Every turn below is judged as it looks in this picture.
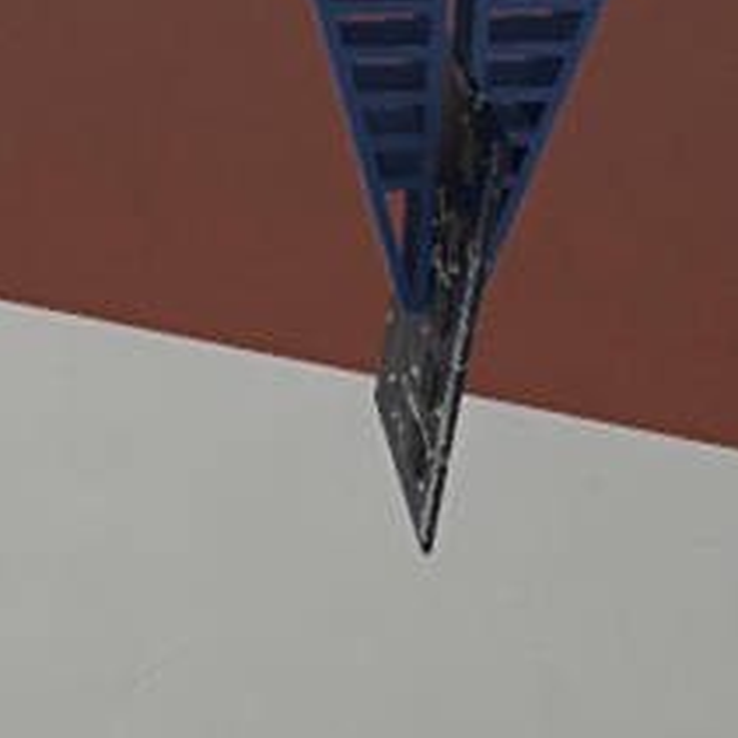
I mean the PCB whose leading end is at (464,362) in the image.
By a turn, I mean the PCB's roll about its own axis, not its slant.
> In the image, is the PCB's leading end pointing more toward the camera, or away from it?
toward

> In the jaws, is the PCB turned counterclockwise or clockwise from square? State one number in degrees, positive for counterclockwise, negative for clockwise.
-5

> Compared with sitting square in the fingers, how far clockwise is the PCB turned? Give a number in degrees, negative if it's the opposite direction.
5
